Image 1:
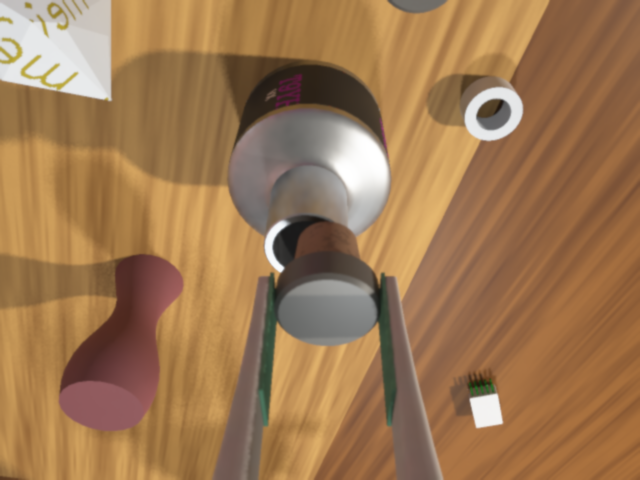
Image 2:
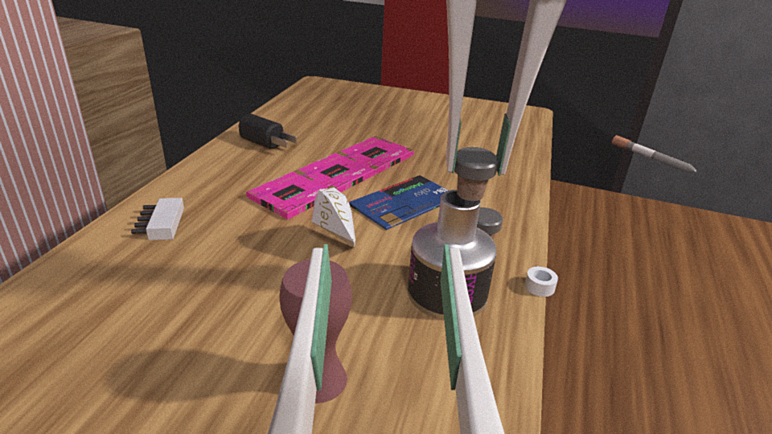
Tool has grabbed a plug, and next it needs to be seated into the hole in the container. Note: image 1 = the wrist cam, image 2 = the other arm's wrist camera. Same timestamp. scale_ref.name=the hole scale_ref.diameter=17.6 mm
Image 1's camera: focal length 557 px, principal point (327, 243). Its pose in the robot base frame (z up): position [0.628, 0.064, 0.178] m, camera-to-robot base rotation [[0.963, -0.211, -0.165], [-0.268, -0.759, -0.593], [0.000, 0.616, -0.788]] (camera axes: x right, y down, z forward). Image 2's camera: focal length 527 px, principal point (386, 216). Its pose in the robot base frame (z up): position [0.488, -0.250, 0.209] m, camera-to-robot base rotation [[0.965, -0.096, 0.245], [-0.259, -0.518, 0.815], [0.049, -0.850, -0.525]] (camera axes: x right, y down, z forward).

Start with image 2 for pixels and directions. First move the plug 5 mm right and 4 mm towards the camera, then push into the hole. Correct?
No. That move goes the wrong way. Swing the plug's tail end 3° away from the camera, pivoting on its leading end. Move the plug 5 mm left and 4 mm towards the camera. Then guide it straight in.
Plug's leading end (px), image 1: (327, 244)
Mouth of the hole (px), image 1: (306, 248)
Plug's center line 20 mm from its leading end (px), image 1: (327, 303)
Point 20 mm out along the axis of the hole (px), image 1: (303, 303)
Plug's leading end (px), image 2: (470, 193)
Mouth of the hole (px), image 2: (460, 198)
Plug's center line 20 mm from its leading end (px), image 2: (475, 161)
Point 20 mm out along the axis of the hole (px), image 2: (465, 166)
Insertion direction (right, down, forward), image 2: [-0.05, 0.85, 0.52]
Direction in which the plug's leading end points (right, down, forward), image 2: [-0.05, 0.82, 0.57]
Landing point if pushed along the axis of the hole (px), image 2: (469, 196)
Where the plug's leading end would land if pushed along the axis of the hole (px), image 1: (327, 239)
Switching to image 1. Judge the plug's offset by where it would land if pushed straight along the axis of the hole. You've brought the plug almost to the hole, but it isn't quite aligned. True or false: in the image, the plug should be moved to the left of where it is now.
True
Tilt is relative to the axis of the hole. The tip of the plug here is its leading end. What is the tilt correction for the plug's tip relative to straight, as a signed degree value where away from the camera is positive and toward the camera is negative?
+3°
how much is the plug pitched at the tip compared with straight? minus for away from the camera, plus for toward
+3°
